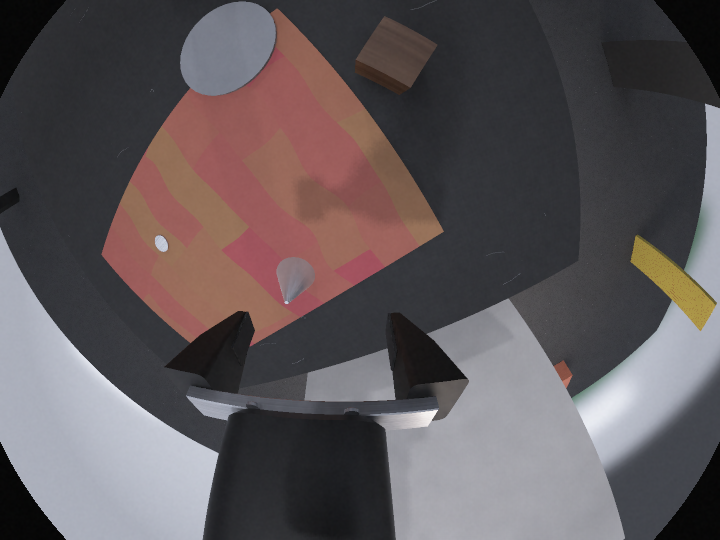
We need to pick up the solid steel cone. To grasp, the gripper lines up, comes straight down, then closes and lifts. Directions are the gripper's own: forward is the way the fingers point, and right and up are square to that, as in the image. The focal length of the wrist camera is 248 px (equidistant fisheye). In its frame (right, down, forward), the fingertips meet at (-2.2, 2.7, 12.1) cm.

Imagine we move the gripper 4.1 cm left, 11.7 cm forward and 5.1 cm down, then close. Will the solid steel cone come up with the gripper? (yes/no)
yes

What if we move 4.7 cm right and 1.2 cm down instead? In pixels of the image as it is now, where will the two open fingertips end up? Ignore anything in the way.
(340, 339) and (463, 333)

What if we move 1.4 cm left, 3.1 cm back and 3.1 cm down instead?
(231, 397) and (360, 406)
